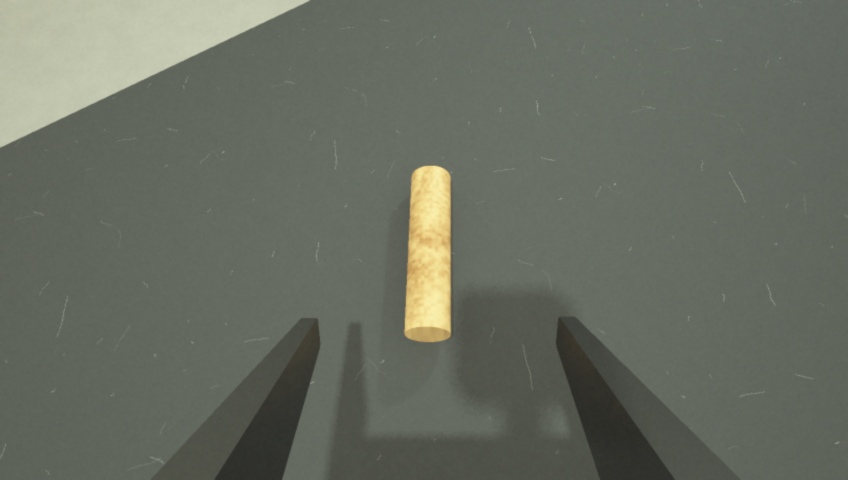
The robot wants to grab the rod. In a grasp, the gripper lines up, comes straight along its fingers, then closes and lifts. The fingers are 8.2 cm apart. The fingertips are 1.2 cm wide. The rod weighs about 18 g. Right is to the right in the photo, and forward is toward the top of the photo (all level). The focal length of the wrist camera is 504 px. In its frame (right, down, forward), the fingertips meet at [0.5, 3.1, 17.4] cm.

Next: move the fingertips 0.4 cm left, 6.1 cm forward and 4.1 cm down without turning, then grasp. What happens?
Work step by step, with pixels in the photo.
Open fingertips: [340, 238] and [513, 237]
Their height above the table: 2.1 cm
Way in: clear.
The fingers overlap it by 0.6 cm from their tips.
They meet a corner or a slope.
That's too steep for friction to hold.
Answer: It slips out of the fingers as they lift.

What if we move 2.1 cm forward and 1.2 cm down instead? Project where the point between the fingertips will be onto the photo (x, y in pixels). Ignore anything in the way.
[436, 289]

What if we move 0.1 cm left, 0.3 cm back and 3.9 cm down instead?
[434, 369]

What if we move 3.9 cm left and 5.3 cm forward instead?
[338, 204]

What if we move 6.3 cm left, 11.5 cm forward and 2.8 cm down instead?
[310, 133]

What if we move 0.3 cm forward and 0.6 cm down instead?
[437, 328]

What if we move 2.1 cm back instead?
[438, 393]

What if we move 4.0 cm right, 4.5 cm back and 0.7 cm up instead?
[577, 469]

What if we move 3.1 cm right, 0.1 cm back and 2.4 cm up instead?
[542, 307]
